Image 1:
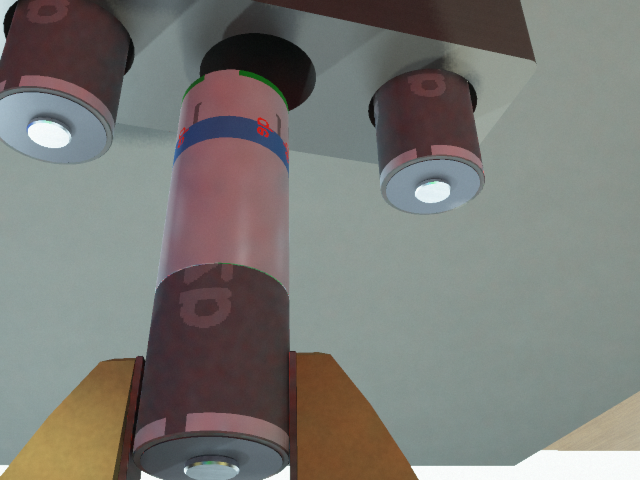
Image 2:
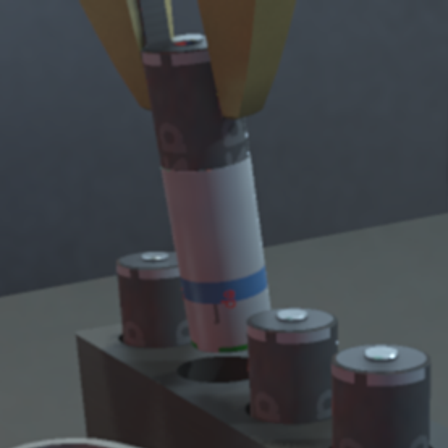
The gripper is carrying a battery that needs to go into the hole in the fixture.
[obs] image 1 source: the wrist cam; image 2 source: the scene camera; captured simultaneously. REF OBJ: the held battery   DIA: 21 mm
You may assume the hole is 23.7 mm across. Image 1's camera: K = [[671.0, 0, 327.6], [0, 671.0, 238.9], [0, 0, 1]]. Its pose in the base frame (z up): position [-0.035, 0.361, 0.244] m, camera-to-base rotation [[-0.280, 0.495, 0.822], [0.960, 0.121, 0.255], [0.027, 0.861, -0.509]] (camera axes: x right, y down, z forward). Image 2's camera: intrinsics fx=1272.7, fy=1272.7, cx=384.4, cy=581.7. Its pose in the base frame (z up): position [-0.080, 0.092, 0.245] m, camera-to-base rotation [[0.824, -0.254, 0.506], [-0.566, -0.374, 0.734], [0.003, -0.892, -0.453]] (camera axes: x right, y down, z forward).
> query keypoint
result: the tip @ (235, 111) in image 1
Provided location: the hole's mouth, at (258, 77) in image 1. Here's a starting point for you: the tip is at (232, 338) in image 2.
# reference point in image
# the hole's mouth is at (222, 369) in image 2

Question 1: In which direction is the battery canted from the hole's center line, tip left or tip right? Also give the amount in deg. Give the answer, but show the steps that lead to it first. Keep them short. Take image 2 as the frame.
Tip at (232, 338)
50 mm back along its center line: (201, 135)
If it were straight, that would be at (221, 131)
The difference has a component of 20.5 px left
At about 4.3 px/mm, that's 20.5 / 4.3 = 4.8 mm
Its rear end leans asin(4.8 / 50) = 6° that way, so its tip points right
So: 6° right
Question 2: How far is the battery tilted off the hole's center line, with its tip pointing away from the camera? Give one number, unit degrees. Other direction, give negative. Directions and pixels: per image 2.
4
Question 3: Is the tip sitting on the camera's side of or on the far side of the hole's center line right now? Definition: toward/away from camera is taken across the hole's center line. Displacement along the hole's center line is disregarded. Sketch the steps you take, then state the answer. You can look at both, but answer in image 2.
Image 2: tip at (232, 338), hole at (222, 369)
Image 1: tip at (235, 111), hole at (258, 77)
Let g be the gap along the axis, d the offset away from image 2's camera, and s the offset to the right in image 2
s ≈ 3.0 mm
In image 2 it looks 7.4 mm out along the axis: 0.95 g + 0.3 d = 7.4
In image 1 it looks -4.3 mm across the axis (right is positive): 0.8 d - 0.6 s = -4.3
Solving: g = 8.8 mm, d = -3.1 mm
So: Camera's side
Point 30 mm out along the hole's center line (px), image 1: (254, 199)
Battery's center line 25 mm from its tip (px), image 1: (229, 207)
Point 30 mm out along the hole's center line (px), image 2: (215, 251)
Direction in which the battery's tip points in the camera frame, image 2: [0.08, 0.85, 0.53]
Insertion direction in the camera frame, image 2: [0.00, 0.89, 0.45]
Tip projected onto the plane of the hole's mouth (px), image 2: (234, 372)
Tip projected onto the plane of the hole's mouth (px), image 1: (237, 78)
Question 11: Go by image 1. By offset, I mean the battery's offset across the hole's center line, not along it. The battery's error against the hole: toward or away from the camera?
Away
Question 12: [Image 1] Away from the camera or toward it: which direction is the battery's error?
Away from the camera.
